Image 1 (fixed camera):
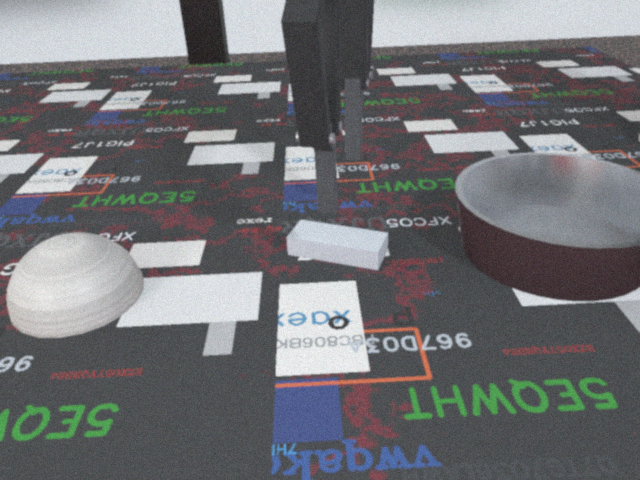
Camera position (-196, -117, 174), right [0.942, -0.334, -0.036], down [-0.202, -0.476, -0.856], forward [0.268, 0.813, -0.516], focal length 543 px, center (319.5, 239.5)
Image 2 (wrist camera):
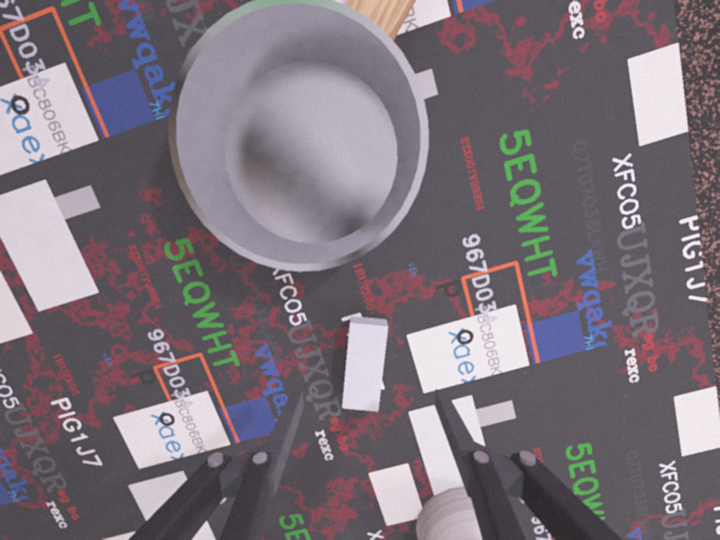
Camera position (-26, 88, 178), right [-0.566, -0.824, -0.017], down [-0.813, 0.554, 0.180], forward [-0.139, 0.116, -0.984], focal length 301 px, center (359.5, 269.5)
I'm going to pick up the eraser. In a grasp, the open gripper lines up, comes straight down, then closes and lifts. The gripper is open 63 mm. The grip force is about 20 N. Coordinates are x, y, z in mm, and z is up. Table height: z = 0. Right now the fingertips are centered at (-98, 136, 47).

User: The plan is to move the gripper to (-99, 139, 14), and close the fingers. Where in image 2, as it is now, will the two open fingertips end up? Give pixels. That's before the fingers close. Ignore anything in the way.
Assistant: (309, 369) and (416, 367)

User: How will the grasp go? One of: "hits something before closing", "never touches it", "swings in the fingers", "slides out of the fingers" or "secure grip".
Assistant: never touches it

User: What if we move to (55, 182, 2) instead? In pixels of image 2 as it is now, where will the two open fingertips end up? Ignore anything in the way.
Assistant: (98, 192) and (205, 189)

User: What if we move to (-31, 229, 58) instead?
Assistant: (43, 405) and (181, 404)
